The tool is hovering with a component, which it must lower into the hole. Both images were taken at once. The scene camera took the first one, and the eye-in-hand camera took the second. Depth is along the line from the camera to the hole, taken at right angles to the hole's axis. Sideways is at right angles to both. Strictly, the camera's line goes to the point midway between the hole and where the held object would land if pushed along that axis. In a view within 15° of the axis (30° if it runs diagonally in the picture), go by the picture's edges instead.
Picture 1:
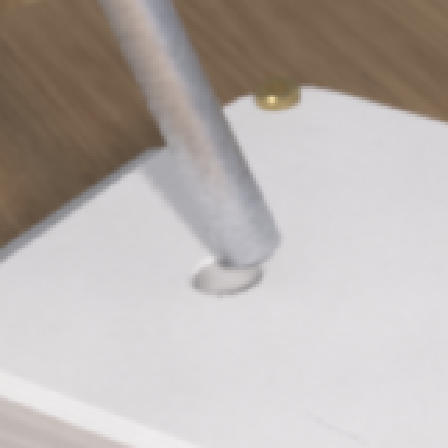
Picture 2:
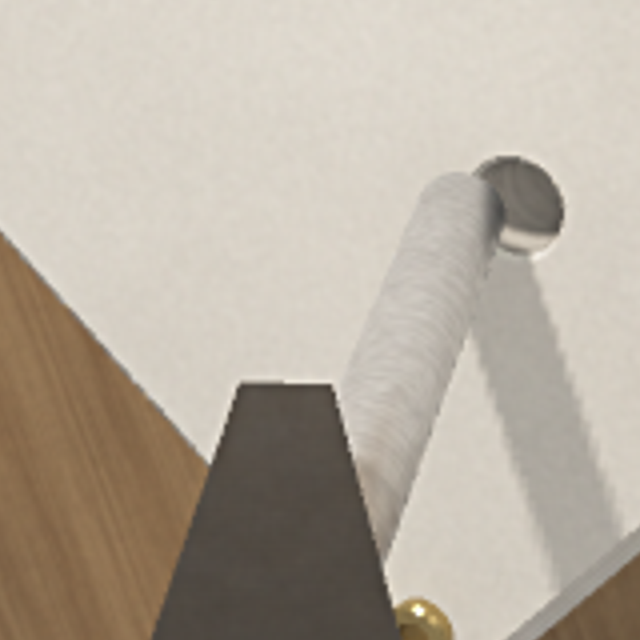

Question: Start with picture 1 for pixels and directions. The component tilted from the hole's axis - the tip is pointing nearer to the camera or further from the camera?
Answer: Nearer
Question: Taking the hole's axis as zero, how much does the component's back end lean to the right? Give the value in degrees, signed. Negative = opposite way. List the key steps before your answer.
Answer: Tip at [255, 253]
20 mm back along its center line: [169, 72]
If it were straight, that would be at [231, 63]
The difference has a component of 62.6 px to the left
At about 11.37 px/mm, that's 62.6 / 11.37 = 5.5 mm
Its back end leans asin(5.5 / 20) = 16° that way, so its tip points to the right
Answer: -16
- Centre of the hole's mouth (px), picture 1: [227, 273]
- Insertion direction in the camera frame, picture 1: [0.06, 0.89, 0.46]
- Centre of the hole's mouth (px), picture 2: [514, 209]
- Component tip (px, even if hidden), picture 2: [462, 210]
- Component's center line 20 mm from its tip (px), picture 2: [408, 348]
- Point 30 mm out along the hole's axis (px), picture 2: [292, 378]
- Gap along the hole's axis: 1.9 mm
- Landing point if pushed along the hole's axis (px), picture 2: [474, 201]
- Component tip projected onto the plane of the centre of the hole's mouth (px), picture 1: [257, 270]
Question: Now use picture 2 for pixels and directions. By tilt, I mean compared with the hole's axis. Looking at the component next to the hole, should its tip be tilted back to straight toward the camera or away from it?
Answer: Its tip should be tilted back toward the camera.
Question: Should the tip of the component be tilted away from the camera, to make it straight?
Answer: No
